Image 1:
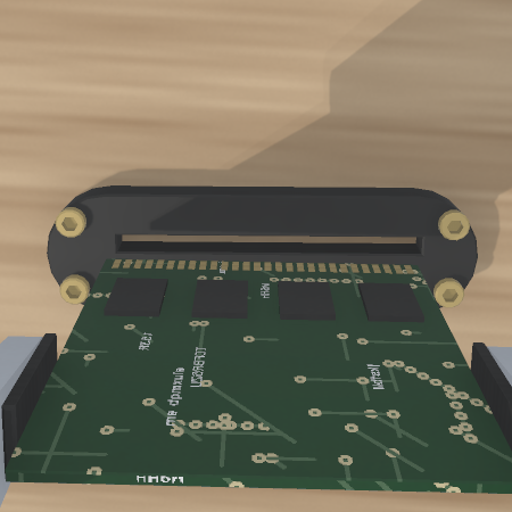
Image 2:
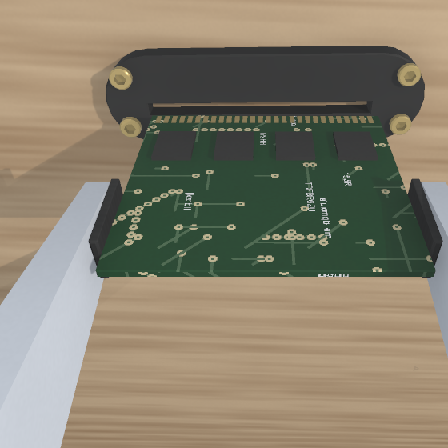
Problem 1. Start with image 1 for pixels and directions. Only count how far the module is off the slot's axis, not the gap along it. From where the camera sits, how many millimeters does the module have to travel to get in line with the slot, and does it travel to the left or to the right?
2 mm, to the right
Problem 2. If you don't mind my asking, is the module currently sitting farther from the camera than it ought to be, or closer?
farther
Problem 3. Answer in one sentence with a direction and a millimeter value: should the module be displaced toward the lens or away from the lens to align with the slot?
It should be displaced 1 mm toward the lens.
